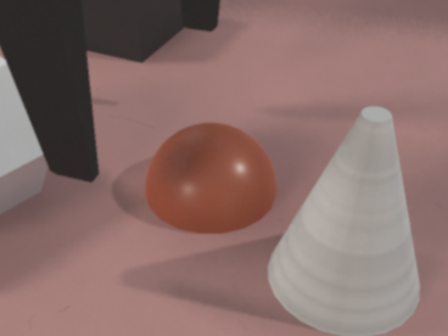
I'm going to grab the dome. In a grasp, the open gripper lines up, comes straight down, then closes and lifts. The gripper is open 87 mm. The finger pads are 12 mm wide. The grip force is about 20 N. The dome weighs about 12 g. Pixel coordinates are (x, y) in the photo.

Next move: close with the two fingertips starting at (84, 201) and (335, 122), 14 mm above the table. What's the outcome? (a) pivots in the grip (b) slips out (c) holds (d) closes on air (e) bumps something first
b
